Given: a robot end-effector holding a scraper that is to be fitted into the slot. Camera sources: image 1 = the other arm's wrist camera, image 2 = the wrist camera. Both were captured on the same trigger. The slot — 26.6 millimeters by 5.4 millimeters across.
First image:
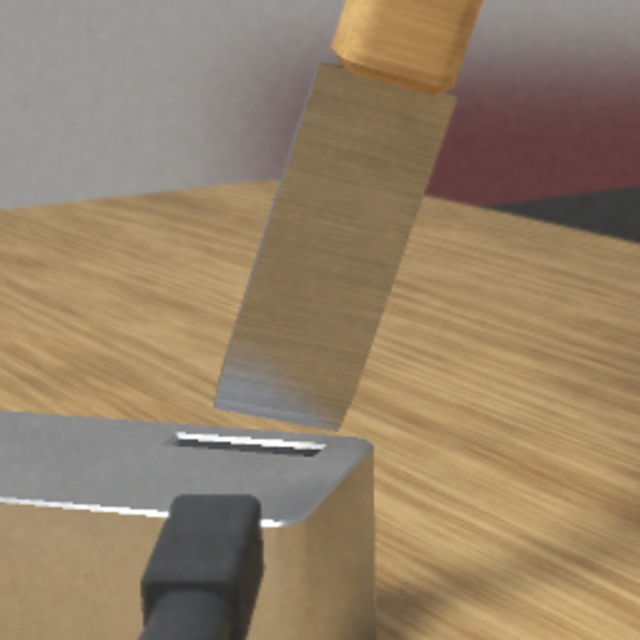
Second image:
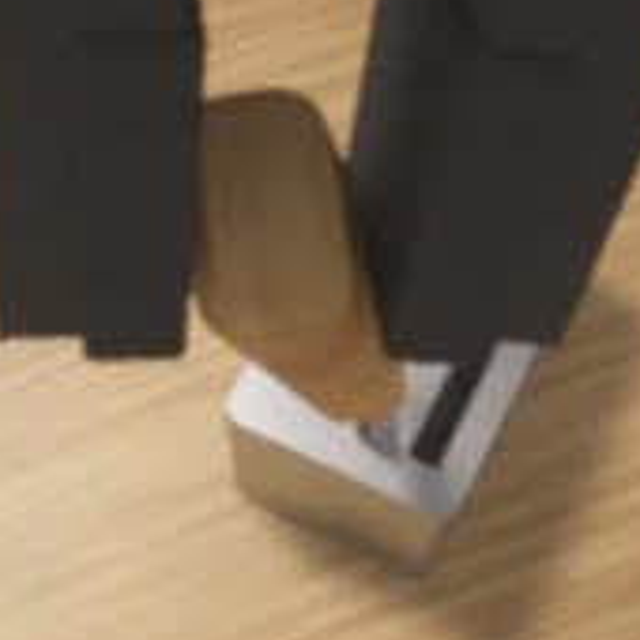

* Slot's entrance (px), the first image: (243, 444)
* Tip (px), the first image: (276, 419)
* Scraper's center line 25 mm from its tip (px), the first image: (320, 284)
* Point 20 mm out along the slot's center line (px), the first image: (239, 333)
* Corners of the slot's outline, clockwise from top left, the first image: (166, 443), (178, 434), (321, 445), (310, 455)
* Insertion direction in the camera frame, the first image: [0.00, 0.97, 0.24]
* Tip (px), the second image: (392, 400)
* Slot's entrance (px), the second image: (454, 396)
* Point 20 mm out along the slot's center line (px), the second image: (469, 344)
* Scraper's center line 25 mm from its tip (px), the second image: (379, 381)
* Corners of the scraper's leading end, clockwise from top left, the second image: (382, 335), (387, 334), (402, 467), (397, 467)
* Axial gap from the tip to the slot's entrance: 7.8 mm
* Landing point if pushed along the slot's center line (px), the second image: (389, 419)
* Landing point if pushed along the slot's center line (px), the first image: (277, 463)
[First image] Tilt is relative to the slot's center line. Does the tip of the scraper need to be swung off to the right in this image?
Yes.
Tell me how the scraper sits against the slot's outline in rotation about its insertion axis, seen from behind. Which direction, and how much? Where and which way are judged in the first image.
Counterclockwise, 31 degrees
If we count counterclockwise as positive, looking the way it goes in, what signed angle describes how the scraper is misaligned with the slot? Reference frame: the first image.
31°
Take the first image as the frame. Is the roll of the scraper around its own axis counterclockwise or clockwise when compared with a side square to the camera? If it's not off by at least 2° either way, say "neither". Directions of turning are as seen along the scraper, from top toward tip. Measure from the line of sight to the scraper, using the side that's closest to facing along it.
Counterclockwise
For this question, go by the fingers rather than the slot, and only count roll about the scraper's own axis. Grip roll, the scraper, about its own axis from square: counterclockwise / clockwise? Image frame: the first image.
Counterclockwise
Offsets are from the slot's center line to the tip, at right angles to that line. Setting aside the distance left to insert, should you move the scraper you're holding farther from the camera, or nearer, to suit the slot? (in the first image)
Farther
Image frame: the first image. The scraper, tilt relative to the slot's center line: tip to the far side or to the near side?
Far side
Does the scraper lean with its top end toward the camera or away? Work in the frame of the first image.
toward
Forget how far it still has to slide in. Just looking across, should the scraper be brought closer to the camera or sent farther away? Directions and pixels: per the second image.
farther away
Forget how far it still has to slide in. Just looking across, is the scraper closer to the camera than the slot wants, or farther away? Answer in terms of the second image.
closer
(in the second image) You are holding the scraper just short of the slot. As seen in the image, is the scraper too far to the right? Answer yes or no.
No
